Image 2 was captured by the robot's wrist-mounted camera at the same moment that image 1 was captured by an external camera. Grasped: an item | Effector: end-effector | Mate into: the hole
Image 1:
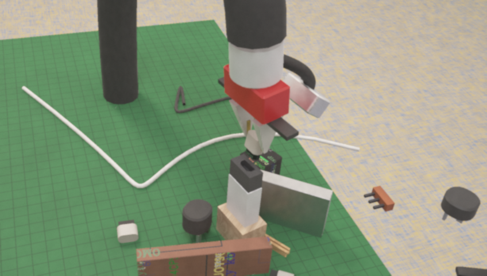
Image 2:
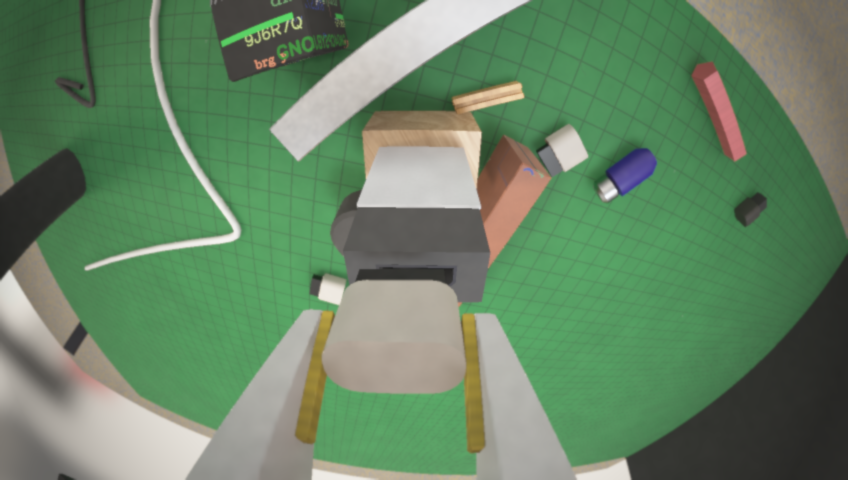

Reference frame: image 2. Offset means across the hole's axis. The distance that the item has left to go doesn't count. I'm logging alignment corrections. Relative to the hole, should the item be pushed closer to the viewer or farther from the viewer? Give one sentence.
It should be pushed farther from the viewer.
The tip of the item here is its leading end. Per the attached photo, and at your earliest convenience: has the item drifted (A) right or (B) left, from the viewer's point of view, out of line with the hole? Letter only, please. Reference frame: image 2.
B
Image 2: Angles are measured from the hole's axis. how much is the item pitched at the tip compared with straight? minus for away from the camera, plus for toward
-10°
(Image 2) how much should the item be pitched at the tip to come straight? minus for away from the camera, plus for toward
+10°
